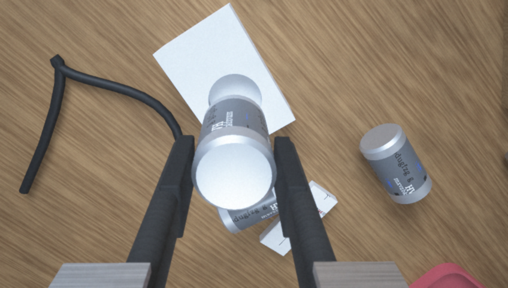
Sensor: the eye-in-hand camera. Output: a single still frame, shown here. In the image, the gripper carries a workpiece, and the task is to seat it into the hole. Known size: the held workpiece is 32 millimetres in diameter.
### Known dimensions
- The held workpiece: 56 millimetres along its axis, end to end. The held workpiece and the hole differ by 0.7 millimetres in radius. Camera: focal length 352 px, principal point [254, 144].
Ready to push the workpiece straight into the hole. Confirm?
Yes. It's lined up and straight, so push it straight in.
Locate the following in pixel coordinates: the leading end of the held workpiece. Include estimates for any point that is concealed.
[234, 123]
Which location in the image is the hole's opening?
[235, 100]
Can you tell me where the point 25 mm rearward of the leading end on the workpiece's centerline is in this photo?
[234, 143]
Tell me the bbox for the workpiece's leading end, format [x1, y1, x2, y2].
[207, 97, 261, 148]
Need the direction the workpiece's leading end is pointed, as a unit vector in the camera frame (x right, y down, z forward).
[-0.05, -0.41, 0.91]
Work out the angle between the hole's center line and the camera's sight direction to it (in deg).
17
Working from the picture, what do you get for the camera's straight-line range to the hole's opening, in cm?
22.0 cm
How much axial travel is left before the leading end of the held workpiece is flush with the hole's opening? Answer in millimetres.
40 mm
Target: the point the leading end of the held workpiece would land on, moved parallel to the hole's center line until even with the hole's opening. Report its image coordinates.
[235, 100]
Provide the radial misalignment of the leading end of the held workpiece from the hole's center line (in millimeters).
0
